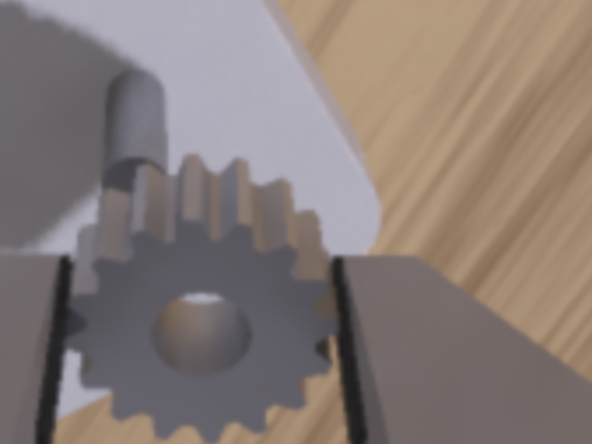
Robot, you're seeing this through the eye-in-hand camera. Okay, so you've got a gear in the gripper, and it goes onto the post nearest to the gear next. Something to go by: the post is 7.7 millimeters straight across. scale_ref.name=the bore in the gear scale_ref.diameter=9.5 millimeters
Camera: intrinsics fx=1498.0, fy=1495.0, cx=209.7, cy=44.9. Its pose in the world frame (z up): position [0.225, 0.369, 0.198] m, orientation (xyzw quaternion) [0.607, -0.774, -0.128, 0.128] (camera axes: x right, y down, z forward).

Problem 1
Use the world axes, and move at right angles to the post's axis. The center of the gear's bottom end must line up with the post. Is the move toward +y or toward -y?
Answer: +y
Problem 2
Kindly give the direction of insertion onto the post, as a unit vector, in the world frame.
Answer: [0.00, 0.00, -1.00]
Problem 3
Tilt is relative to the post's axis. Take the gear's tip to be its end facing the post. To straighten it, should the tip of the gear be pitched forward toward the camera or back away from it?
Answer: The tip should be pitched back away from the camera.
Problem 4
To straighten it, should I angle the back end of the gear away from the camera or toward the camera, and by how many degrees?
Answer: Toward the camera, 4.4 degrees
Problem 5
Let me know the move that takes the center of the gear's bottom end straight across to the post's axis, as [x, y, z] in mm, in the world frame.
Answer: [1.8, 6.6, 0.0]
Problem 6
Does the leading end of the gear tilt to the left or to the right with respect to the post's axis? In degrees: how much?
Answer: right, 2.4 deg
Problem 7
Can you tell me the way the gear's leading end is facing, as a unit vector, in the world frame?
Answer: [0.07, -0.06, -1.00]
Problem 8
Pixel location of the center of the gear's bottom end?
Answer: [201, 264]
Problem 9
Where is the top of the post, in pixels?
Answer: [135, 187]
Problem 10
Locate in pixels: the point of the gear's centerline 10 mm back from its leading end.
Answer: [201, 322]
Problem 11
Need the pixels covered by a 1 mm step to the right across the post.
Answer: 8.9
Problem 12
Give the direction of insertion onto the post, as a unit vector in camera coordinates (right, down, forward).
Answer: [-0.04, -0.35, 0.93]
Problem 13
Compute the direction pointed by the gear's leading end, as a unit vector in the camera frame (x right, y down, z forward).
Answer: [0.00, -0.43, 0.90]
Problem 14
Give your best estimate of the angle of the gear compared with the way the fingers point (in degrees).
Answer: 0.0 deg
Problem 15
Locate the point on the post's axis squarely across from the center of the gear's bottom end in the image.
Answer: [134, 263]
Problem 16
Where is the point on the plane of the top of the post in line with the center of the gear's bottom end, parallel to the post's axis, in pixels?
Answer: [196, 188]
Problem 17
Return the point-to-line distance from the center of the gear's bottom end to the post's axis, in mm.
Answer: 6.9 mm
